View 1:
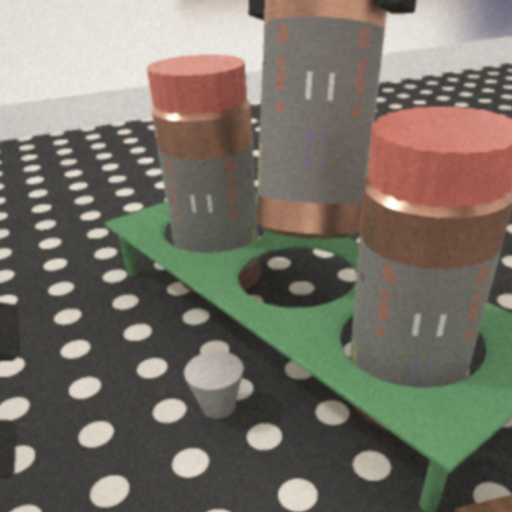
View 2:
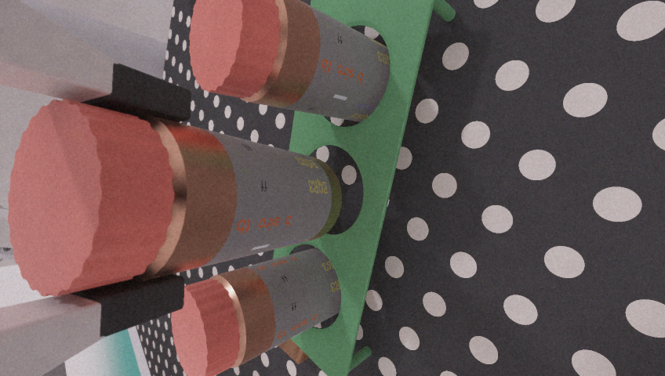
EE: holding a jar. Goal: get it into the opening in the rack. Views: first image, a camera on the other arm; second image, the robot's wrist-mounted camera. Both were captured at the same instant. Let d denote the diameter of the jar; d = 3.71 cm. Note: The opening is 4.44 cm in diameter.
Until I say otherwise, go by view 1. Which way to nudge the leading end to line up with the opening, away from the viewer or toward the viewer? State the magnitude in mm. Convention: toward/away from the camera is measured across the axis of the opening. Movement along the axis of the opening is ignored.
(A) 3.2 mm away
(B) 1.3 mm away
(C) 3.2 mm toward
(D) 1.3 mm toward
D
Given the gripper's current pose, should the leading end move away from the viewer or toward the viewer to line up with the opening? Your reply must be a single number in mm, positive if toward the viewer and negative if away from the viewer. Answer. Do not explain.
1.3
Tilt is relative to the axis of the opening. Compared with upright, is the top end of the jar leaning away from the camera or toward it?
away
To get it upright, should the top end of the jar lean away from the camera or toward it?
toward
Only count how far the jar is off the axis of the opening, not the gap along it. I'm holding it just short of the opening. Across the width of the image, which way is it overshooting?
To the right.
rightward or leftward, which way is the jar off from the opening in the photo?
rightward
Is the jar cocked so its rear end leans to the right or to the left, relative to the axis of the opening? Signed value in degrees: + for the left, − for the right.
-4
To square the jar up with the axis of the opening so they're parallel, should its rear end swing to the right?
No
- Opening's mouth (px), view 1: (297,272)
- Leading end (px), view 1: (308,230)
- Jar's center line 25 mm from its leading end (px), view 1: (314,154)
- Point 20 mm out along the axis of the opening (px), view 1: (296,222)
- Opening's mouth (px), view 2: (326,190)
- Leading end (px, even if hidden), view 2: (306,198)
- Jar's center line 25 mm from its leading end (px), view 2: (270,198)
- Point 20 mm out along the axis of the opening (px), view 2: (294,192)
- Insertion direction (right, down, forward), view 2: [0.69, -0.04, 0.73]
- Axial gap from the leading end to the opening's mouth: 16.3 mm
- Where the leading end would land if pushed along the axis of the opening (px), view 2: (331,195)
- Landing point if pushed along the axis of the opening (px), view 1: (307,270)
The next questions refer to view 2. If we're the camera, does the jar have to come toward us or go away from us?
away from us
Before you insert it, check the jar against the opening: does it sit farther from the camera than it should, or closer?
Closer
